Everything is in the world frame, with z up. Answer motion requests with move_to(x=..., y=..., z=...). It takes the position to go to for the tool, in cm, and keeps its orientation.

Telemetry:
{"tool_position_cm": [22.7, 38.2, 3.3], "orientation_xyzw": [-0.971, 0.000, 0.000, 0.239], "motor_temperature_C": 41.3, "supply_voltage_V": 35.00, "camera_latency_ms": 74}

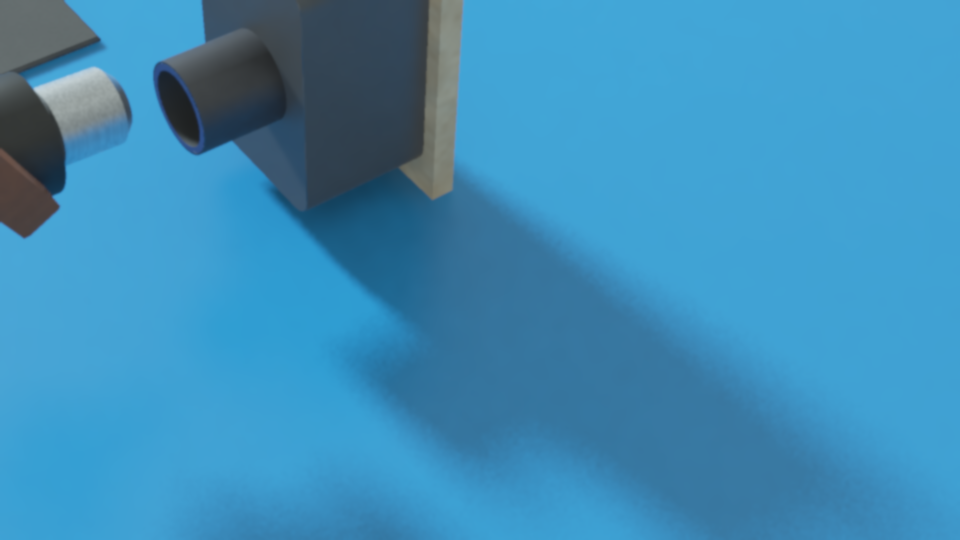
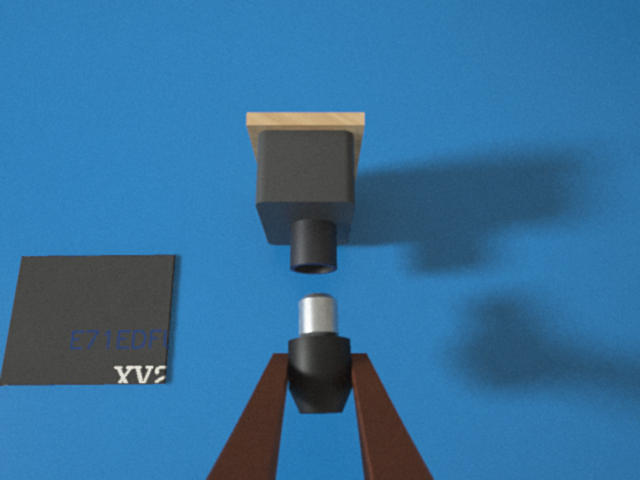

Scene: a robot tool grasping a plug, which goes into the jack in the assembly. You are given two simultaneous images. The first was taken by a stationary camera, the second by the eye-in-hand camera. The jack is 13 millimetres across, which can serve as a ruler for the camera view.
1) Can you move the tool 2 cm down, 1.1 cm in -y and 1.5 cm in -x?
move_to(x=21.2, y=37.1, z=1.3)
